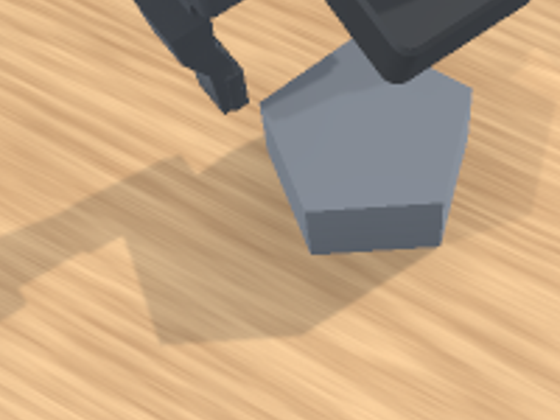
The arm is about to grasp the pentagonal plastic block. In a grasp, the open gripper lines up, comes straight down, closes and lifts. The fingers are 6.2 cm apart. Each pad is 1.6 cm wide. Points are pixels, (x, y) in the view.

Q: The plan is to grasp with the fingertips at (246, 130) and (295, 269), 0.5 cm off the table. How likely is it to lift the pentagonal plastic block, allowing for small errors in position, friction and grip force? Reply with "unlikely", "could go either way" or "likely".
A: could go either way
